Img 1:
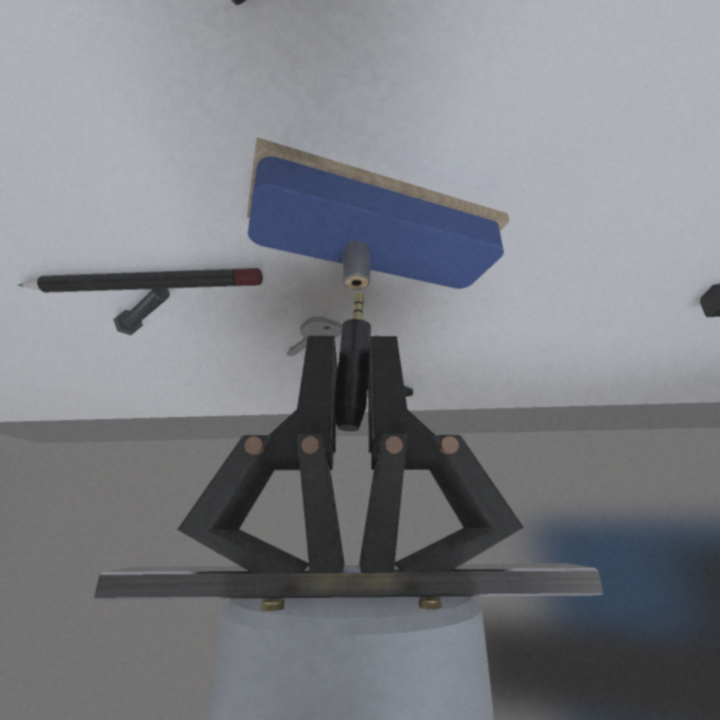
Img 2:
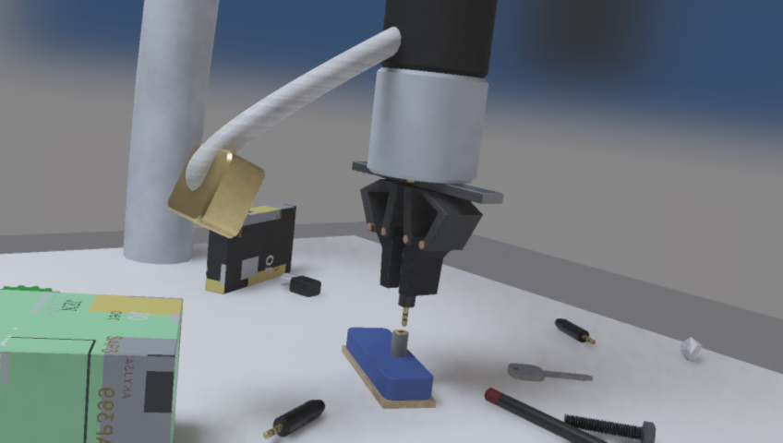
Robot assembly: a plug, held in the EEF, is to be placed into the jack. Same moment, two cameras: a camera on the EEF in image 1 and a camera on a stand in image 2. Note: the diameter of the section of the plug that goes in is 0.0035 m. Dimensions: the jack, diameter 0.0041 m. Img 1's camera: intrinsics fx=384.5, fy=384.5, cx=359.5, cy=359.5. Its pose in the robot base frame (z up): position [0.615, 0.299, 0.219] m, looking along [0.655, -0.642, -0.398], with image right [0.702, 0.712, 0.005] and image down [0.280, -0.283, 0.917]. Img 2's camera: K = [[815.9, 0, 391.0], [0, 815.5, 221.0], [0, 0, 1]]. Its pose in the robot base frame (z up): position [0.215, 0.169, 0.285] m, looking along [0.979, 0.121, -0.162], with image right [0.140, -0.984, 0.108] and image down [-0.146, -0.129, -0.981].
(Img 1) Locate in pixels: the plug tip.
(359, 294)
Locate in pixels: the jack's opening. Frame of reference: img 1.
(356, 282)
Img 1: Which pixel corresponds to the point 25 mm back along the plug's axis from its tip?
(354, 354)
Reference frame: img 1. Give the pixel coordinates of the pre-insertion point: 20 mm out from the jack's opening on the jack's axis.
(356, 331)
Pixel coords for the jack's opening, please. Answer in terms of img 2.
(400, 331)
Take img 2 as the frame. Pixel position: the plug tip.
(404, 325)
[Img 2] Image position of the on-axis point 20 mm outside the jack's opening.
(404, 300)
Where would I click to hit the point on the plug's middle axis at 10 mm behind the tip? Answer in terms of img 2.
(405, 310)
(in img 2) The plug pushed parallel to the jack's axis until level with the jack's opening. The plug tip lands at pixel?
(403, 330)
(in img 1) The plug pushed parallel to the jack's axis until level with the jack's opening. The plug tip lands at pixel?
(359, 287)
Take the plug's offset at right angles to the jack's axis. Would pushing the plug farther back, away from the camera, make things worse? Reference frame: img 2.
Yes
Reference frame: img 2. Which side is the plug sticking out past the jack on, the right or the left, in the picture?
right
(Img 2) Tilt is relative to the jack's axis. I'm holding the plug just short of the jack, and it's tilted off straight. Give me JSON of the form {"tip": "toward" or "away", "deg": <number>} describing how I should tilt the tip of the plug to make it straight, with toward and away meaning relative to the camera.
{"tip": "toward", "deg": 6}
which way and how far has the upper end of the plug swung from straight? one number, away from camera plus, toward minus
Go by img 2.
-6°
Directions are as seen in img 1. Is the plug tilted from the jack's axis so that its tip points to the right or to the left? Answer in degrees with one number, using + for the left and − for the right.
-4
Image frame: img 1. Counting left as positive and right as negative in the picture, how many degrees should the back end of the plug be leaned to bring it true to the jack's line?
-4°
